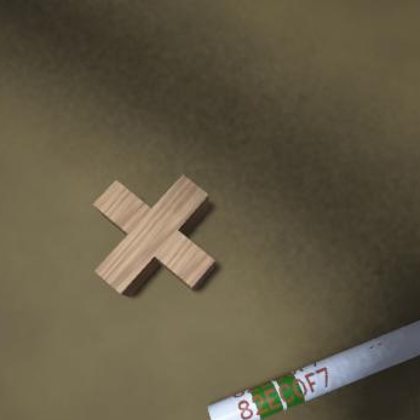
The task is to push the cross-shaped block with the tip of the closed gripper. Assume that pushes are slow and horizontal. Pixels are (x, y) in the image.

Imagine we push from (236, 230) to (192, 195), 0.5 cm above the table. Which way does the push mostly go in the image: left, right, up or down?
left

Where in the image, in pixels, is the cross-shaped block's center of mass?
(155, 237)

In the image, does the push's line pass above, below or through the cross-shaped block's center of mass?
Above it

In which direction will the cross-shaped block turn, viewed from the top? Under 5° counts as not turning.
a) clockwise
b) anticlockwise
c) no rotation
b
